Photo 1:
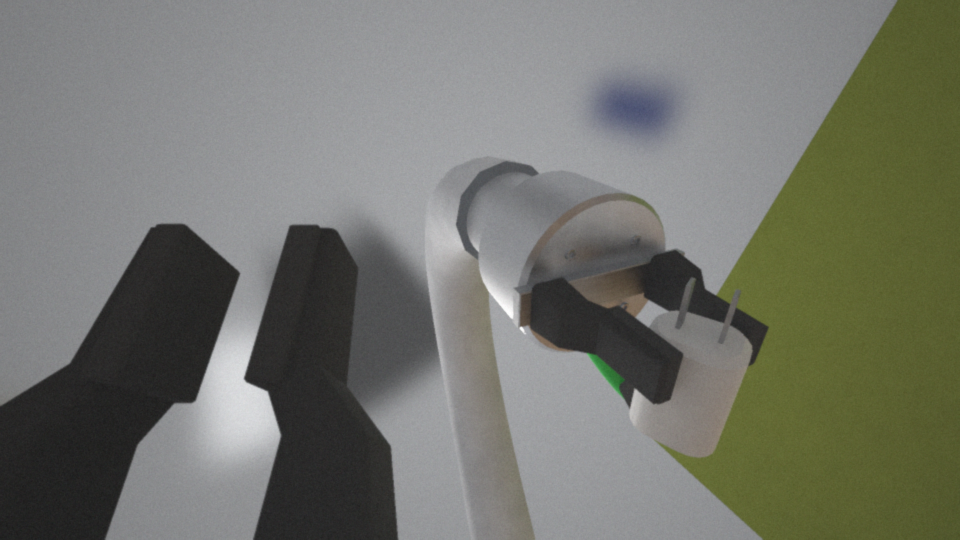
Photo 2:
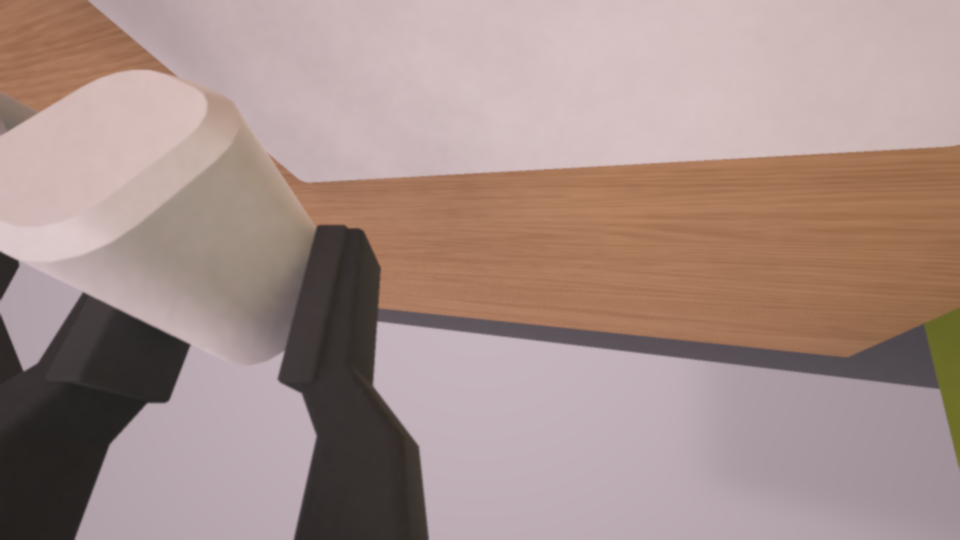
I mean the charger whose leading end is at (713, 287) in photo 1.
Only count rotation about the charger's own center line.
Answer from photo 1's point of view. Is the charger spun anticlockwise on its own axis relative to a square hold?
Yes
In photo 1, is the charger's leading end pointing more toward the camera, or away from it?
Toward
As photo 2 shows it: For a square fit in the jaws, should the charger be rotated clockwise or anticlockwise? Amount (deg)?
Anticlockwise, 29°
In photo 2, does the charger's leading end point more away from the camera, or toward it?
Away
